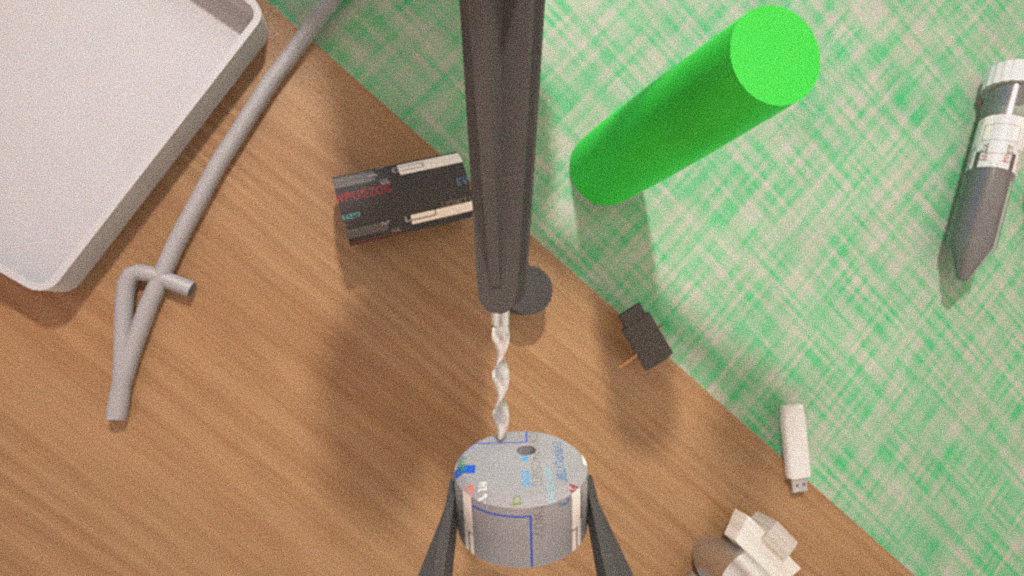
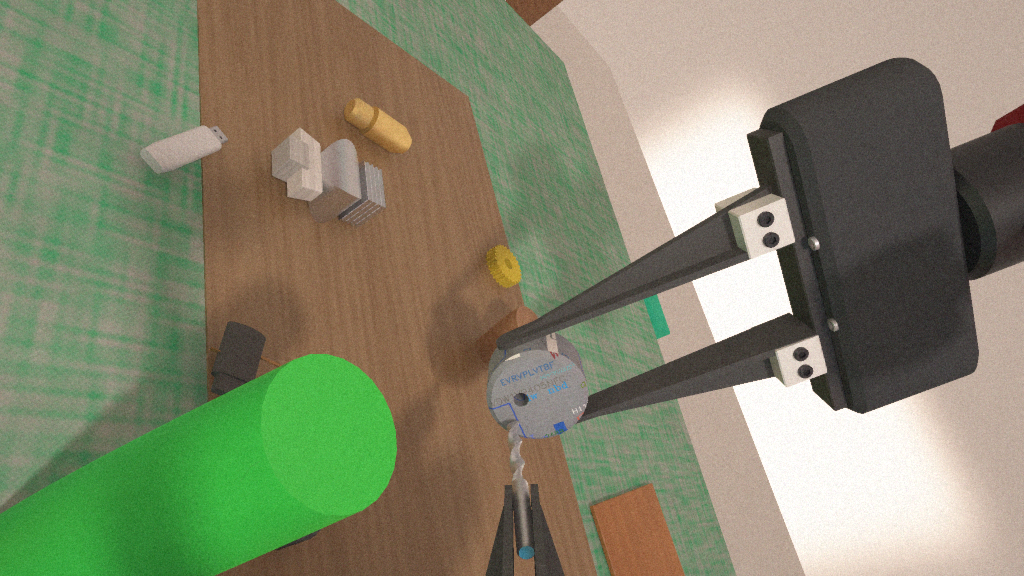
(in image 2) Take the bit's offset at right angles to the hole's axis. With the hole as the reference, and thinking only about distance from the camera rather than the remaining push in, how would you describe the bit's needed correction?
Closer to the camera

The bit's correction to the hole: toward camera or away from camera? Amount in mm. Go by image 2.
Toward camera, 9.5 mm.

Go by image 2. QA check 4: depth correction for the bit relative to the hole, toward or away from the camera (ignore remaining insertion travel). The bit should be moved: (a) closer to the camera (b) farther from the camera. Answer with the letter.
a

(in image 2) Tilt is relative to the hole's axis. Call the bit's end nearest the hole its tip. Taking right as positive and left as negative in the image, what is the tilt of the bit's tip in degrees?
-3°

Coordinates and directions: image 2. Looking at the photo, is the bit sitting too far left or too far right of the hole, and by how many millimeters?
Too far left, 3.1 mm

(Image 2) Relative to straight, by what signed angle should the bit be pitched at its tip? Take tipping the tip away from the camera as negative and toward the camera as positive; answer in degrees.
+3°
